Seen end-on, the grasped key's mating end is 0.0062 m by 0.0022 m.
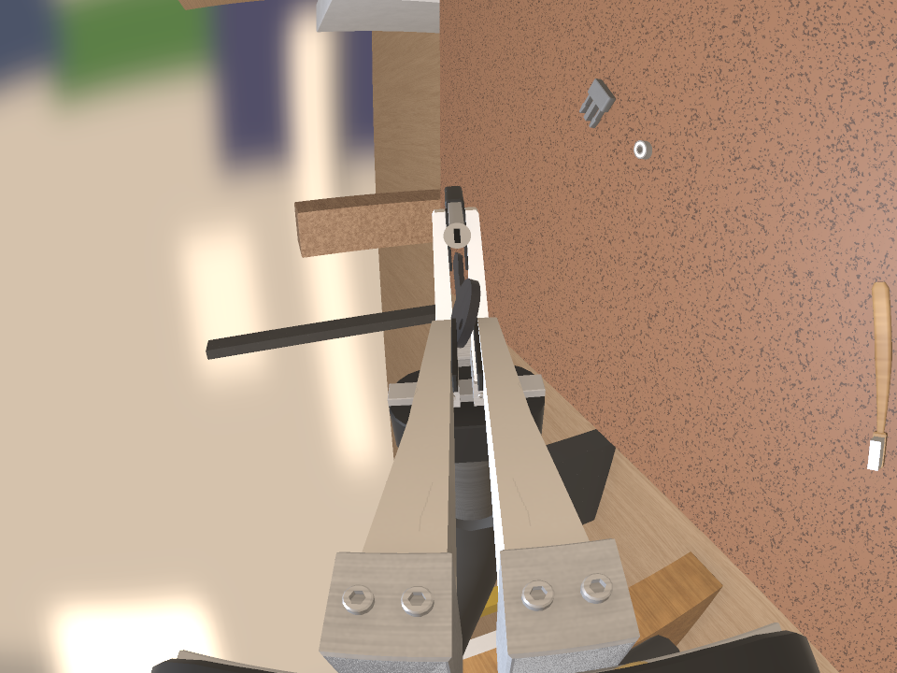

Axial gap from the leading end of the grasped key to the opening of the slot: 11.0 mm
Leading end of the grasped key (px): [457, 254]

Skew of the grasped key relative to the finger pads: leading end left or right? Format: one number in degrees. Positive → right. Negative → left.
-2

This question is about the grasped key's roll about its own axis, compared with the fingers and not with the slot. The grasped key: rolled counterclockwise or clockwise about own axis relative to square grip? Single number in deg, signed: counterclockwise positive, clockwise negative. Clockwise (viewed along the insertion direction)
-22
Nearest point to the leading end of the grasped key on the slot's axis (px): [458, 245]

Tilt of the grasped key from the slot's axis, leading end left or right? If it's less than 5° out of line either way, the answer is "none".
none

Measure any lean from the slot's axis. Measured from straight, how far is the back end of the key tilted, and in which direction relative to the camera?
4°, away from the camera

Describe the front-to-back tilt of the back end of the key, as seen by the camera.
Leaning away from the camera

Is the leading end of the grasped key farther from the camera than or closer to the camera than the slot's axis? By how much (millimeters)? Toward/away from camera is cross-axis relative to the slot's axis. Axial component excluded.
Farther, 4.2 mm

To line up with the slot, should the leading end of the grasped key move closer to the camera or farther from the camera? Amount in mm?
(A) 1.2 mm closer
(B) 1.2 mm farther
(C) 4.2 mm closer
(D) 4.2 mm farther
C
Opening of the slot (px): [457, 235]
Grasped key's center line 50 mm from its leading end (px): [465, 323]
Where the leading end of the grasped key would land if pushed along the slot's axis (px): [456, 244]

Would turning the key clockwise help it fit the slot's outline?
No.

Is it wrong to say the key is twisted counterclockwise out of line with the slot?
Yes
